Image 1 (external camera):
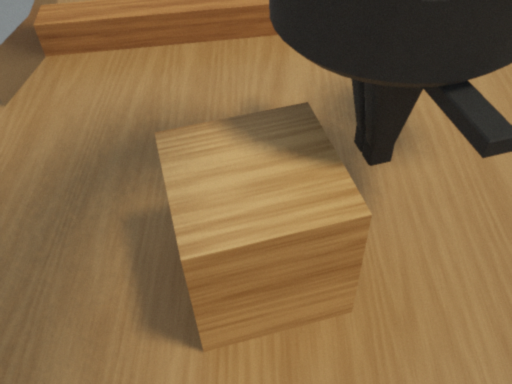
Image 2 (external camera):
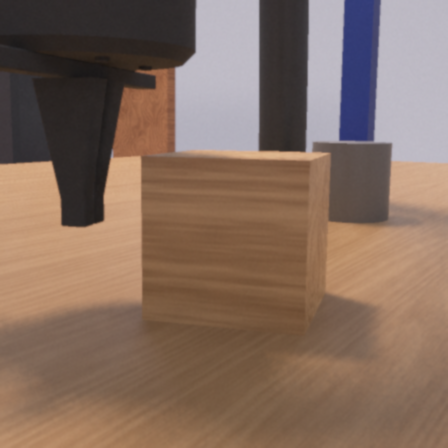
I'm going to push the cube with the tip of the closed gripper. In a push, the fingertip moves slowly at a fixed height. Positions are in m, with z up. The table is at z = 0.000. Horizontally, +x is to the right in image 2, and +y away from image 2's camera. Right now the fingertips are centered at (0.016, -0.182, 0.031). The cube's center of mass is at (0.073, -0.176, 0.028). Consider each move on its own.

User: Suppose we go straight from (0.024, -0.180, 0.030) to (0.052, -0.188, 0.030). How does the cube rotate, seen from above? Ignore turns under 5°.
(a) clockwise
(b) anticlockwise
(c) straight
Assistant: b

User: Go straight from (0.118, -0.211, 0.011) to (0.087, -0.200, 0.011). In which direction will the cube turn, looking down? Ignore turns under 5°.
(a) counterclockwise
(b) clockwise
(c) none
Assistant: b

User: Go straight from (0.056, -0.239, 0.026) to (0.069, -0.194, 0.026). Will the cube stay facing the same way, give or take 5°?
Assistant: Yes

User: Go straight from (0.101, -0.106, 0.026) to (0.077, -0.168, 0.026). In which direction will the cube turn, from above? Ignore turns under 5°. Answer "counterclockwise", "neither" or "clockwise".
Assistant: neither

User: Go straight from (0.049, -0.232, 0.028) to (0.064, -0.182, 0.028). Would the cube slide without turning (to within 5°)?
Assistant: No

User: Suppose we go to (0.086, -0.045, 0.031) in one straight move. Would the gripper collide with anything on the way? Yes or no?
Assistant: No

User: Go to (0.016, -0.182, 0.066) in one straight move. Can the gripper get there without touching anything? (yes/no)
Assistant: yes
